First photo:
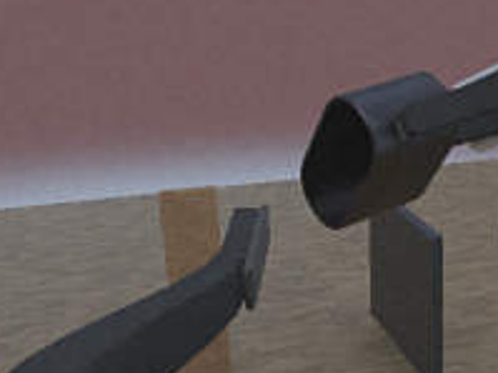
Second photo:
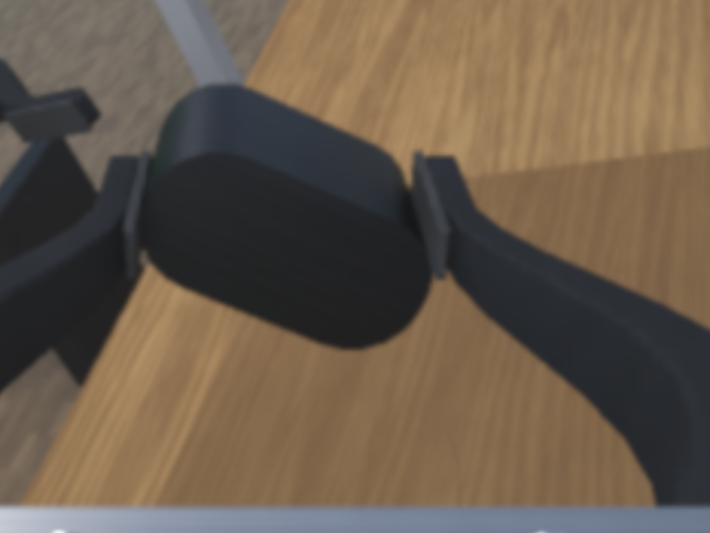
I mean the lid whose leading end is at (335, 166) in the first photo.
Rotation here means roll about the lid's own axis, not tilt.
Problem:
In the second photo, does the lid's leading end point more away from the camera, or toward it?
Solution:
away

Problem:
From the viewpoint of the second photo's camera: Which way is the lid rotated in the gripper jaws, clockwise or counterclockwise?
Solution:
clockwise

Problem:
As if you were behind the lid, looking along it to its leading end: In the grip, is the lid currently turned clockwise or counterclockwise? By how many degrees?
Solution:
clockwise, 25.7°
